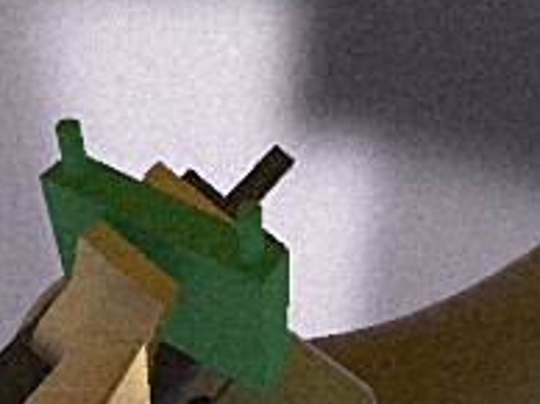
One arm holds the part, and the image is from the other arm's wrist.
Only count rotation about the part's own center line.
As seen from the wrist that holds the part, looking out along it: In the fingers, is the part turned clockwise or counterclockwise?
Clockwise
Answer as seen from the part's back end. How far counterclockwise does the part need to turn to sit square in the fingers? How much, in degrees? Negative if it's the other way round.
+6
